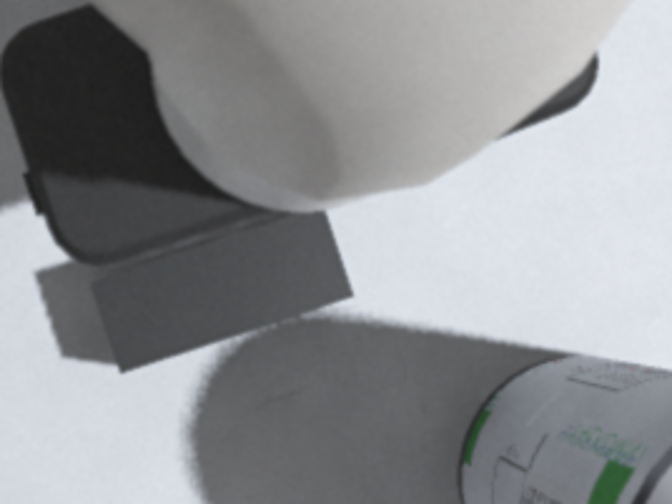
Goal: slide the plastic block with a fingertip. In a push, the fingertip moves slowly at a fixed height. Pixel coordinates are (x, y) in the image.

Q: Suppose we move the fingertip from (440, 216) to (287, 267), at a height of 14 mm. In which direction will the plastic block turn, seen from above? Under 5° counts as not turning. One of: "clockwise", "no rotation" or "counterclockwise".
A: no rotation
